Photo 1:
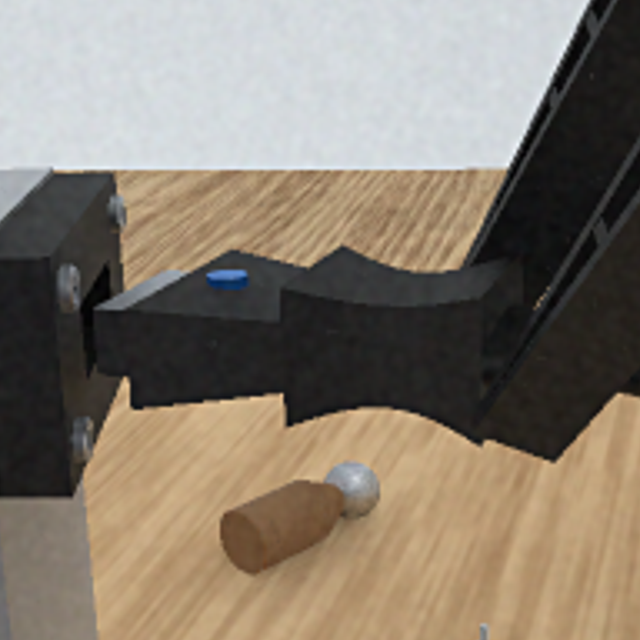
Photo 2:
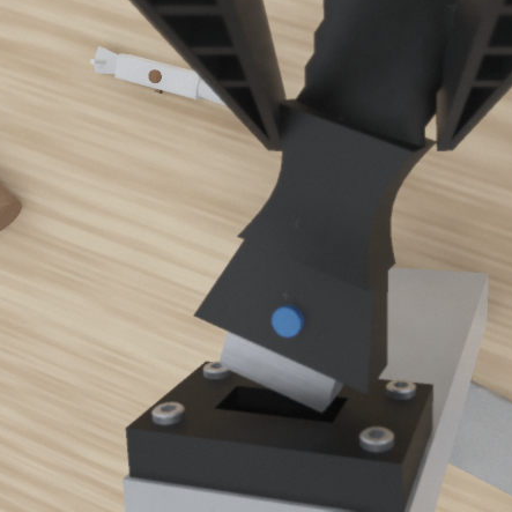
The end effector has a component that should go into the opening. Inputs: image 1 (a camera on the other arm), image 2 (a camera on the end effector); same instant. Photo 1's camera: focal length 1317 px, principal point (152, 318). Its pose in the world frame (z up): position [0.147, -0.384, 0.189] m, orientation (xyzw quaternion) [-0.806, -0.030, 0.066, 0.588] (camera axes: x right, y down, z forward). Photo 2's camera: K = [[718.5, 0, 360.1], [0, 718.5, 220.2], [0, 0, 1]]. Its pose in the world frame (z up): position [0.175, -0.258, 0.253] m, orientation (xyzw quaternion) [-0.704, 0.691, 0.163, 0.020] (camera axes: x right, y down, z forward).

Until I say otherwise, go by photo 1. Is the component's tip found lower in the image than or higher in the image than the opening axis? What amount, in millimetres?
lower, 1 mm
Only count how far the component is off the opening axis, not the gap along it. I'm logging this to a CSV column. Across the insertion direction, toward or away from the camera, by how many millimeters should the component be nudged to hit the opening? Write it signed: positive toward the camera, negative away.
1
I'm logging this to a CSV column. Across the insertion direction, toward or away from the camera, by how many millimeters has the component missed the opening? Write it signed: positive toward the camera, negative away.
-1
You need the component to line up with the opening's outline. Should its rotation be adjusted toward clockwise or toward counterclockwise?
It should be adjusted toward counterclockwise.
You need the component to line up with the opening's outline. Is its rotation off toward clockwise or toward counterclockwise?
It's off toward clockwise.
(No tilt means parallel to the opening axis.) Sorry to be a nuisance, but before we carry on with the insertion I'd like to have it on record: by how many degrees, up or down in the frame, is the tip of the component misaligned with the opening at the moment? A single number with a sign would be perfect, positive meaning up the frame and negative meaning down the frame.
+5°
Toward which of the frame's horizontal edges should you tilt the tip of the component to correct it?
Toward the bottom edge
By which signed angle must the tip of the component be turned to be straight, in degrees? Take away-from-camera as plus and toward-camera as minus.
-18°
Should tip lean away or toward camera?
toward
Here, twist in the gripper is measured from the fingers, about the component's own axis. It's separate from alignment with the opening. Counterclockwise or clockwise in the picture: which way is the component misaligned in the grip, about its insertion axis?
clockwise
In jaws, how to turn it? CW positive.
-18°
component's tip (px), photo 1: (130, 320)
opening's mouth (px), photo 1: (98, 316)
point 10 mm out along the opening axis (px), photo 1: (168, 314)
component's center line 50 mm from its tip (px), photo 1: (490, 343)
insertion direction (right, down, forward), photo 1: [-0.99, 0.03, 0.14]
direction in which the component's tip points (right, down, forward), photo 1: [-0.90, -0.06, 0.44]
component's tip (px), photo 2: (280, 379)
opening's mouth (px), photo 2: (282, 403)
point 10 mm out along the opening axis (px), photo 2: (280, 353)
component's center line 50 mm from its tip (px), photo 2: (356, 130)
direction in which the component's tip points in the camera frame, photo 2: [-0.29, 0.91, 0.29]
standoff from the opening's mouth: 4 mm
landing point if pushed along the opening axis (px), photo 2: (280, 400)
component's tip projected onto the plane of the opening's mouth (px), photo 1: (99, 321)
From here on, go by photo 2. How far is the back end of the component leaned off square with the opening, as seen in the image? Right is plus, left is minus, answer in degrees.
17°
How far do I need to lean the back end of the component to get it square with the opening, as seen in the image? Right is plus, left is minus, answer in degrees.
-17°
